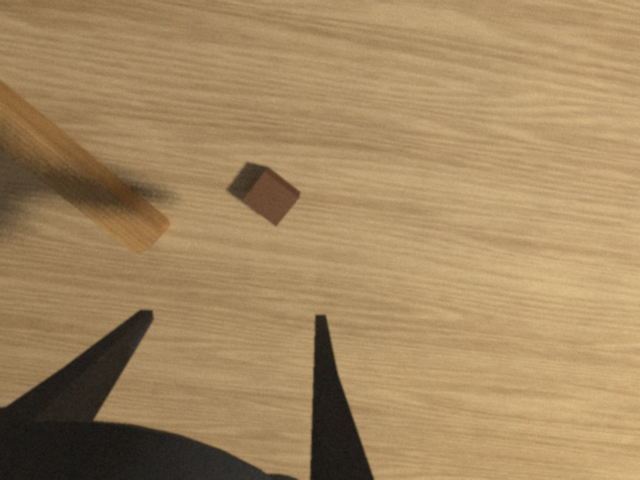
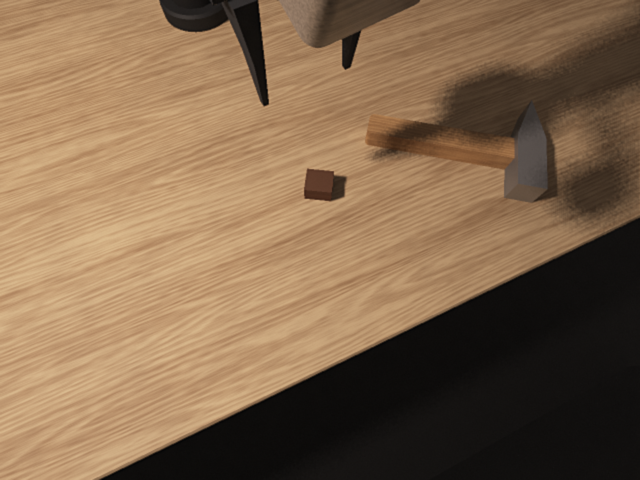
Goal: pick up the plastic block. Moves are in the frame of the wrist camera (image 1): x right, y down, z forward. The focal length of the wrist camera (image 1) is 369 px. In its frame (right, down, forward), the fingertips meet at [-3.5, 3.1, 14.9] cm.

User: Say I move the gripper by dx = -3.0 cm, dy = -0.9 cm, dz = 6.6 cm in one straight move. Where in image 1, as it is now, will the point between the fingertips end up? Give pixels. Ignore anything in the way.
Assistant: [209, 277]

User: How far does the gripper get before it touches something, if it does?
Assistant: All the way
